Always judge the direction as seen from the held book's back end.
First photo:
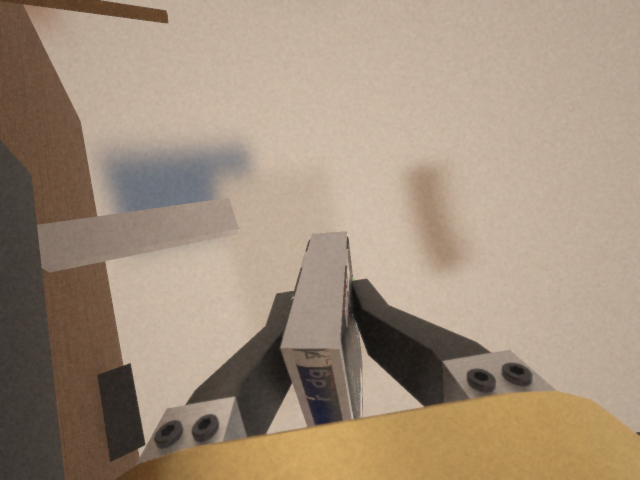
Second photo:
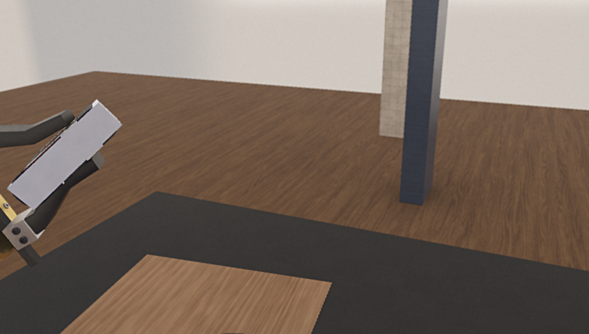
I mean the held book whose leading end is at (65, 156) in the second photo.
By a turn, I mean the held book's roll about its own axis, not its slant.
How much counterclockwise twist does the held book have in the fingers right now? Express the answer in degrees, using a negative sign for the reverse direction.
-13
